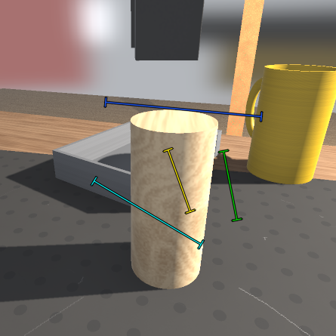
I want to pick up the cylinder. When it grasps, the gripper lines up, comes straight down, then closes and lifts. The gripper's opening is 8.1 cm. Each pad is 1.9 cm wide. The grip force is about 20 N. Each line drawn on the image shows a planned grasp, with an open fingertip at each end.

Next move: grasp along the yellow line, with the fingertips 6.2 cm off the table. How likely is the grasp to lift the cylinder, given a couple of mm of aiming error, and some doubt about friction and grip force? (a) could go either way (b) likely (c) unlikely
b
